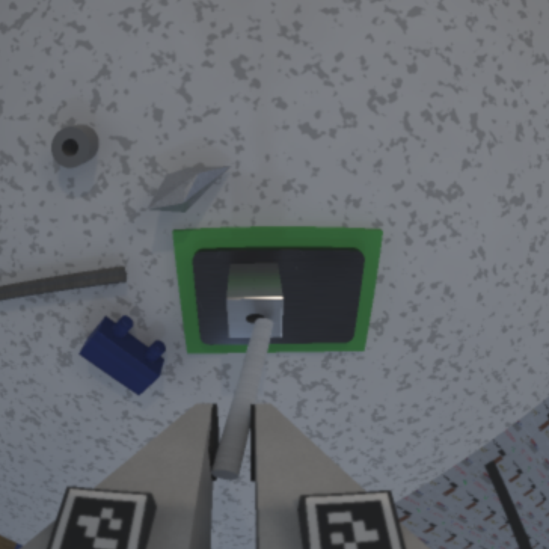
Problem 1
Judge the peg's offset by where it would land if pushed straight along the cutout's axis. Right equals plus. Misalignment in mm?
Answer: 3 mm

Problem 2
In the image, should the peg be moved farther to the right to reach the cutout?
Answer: No

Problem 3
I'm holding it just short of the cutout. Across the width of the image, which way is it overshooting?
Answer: To the right.

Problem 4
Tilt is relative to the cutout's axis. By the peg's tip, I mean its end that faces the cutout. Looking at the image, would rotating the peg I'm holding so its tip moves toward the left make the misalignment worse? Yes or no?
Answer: No

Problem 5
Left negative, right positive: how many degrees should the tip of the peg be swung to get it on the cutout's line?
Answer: -9.7°
